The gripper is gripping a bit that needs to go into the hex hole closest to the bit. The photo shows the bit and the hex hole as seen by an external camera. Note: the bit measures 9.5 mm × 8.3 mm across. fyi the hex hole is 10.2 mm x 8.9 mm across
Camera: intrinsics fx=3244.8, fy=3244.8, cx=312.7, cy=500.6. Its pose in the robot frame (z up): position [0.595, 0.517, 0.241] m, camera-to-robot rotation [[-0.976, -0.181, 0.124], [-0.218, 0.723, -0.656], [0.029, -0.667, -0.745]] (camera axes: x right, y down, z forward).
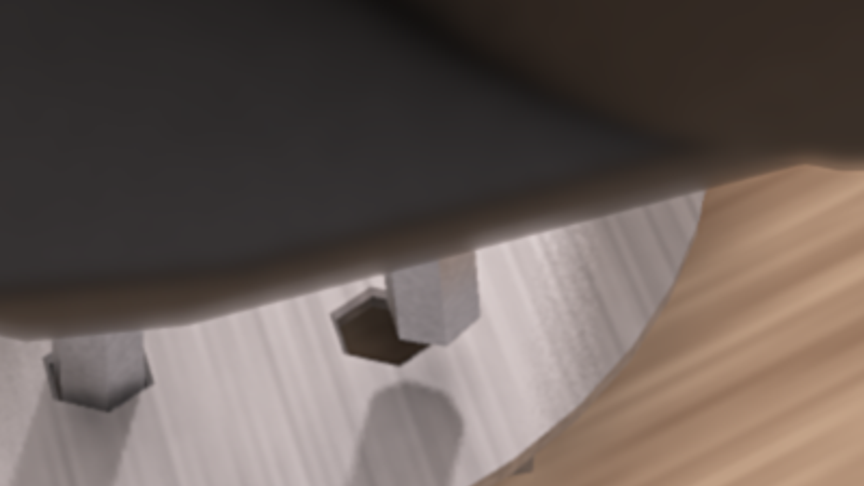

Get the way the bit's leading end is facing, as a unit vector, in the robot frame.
[-0.08, -0.20, -0.98]

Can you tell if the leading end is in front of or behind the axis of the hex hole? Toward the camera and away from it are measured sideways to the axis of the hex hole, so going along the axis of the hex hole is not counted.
in front

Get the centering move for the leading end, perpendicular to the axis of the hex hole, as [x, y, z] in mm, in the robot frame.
[5.0, -1.3, 0.0]

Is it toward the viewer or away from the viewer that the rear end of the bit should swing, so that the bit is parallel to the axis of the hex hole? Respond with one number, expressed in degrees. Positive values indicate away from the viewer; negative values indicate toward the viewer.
11

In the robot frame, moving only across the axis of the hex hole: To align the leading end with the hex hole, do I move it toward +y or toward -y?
-y

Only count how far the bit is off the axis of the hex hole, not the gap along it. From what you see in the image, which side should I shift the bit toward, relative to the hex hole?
The left

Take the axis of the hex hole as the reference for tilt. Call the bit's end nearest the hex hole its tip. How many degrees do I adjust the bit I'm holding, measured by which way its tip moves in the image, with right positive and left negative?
-6°

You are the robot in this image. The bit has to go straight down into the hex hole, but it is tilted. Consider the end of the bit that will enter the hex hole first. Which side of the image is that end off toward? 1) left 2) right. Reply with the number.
2

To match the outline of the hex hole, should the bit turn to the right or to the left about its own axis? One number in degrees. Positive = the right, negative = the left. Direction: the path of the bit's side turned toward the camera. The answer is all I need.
0
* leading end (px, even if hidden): (434, 312)
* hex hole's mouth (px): (385, 326)
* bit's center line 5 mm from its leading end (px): (431, 282)
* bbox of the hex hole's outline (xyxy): [337, 292, 433, 360]
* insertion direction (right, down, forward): [-0.03, 0.67, 0.74]
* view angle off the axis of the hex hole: 45°
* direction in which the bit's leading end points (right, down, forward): [0.09, 0.52, 0.85]
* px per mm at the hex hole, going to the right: 10.0
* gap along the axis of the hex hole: 4 mm
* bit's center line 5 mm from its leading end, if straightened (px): (436, 275)
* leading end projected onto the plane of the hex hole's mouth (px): (431, 344)
